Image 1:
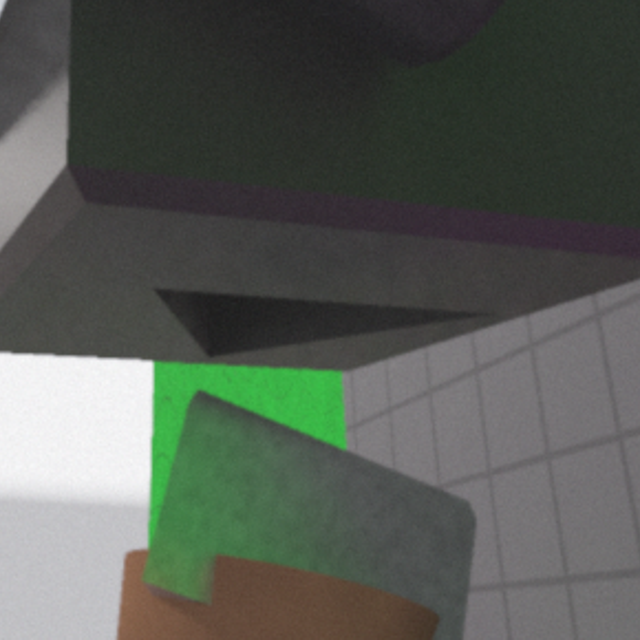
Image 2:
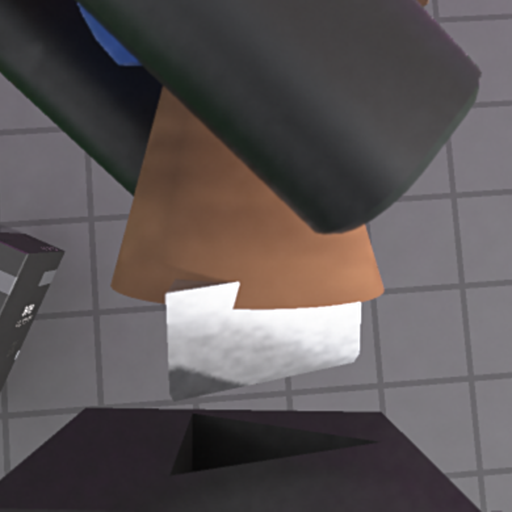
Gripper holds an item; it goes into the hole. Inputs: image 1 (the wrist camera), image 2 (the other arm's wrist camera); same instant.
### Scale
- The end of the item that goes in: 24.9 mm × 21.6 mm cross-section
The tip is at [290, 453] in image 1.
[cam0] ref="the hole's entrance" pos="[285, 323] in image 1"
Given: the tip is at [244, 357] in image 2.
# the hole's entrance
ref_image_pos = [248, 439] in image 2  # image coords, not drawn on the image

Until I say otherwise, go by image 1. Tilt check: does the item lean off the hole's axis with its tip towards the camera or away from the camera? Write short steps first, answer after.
If it were straight, the item would be seen about 85° from end-on
It's seen about 77° from end-on
Its rear end leans 85 - 77 = 8° towards the camera, so its tip points away from the camera
=> away

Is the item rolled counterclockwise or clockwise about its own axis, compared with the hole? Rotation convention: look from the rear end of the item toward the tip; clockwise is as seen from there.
clockwise

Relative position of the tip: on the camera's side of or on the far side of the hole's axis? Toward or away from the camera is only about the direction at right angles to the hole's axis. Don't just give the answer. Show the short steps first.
Image 1: tip at [290, 453], hole at [285, 323]
Image 2: tip at [244, 357], hole at [248, 439]
Let g be the gap along the axis, d the offset away from image 1's camera, and s the offset to the right in image 1
s ≈ -0.2 mm
In image 1 it looks 9.9 mm out along the axis: 0.98 g + 0.2 d = 9.9
In image 2 it looks -0.5 mm across the axis (right is positive): 0.89 d - 0.45 s = -0.5
Solving: g = 10.2 mm, d = -0.7 mm
=> camera's side

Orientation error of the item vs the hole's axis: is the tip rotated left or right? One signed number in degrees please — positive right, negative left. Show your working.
Tip at [290, 453]
10 mm back along its center line: [261, 589]
If it were straight, that would be at [298, 595]
The difference has a component of 36.1 px left
At about 13.69 px/mm, that's 36.1 / 13.69 = 2.6 mm
Its rear end leans asin(2.6 / 10) = 15° that way, so its tip points right
=> 15
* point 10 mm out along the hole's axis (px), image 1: [292, 451]
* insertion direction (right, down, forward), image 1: [-0.01, -0.92, 0.40]
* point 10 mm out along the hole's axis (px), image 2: [248, 359]
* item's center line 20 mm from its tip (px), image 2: [243, 204]
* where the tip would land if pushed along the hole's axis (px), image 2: [244, 440]
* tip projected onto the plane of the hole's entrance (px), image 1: [282, 322]
